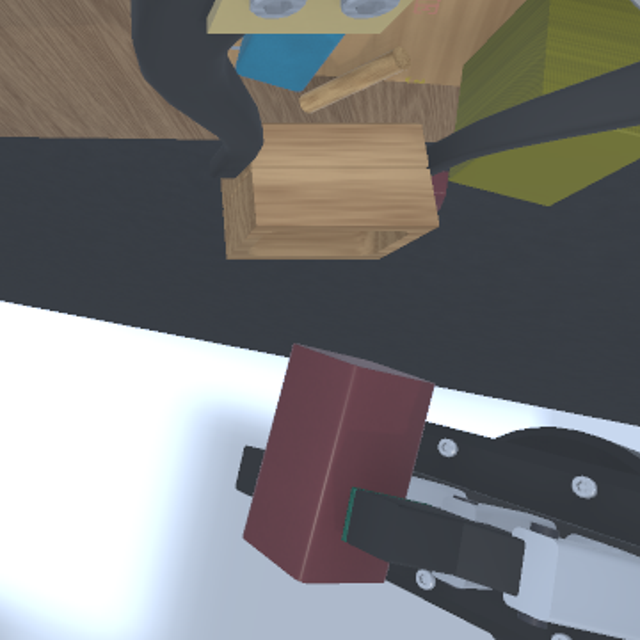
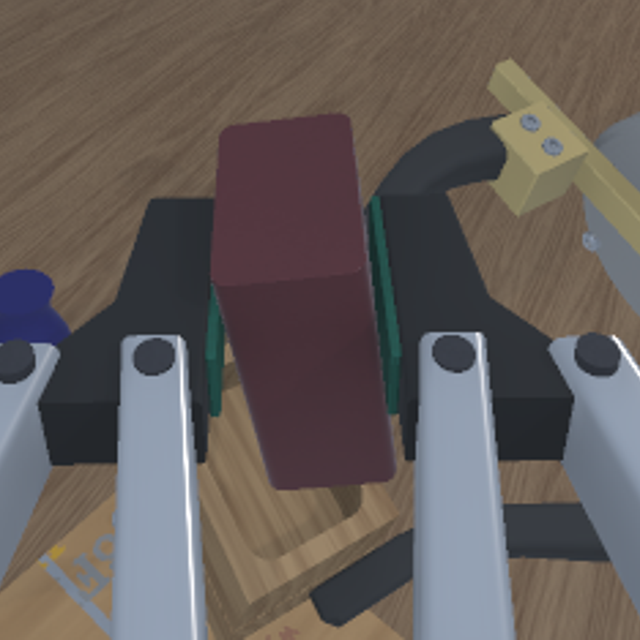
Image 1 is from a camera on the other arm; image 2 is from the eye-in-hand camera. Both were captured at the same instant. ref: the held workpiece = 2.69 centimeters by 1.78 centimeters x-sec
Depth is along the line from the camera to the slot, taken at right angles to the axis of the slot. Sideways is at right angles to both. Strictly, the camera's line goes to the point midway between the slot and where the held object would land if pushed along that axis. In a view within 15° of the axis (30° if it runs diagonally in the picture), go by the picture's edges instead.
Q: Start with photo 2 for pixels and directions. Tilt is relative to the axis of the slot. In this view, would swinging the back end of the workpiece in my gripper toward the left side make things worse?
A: Yes

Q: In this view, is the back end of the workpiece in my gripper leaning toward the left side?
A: Yes

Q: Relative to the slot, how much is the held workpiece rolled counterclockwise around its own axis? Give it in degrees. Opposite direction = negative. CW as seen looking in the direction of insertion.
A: -30

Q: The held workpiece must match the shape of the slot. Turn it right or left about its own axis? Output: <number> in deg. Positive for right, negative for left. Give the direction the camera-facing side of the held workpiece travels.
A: +30

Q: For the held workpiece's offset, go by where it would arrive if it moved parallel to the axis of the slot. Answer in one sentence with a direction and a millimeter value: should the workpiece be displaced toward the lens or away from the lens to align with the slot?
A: It should be displaced 2.6 mm away from the lens.
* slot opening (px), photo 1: [323, 244]
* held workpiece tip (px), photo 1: [363, 363]
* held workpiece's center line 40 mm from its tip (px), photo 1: [316, 544]
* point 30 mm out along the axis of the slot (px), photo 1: [339, 379]
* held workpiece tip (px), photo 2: [327, 396]
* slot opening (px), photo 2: [269, 444]
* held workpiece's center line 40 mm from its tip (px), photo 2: [289, 208]
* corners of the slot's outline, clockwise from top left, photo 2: [170, 388], [278, 341], [372, 504], [257, 570]
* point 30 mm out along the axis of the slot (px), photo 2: [311, 354]
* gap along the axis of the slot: 26.7 mm
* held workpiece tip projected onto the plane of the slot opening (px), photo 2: [287, 474]
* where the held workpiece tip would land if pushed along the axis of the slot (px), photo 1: [347, 243]

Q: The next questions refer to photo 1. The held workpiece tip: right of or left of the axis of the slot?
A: right

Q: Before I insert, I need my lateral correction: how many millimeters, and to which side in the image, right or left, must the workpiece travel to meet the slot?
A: 5.2 mm, left
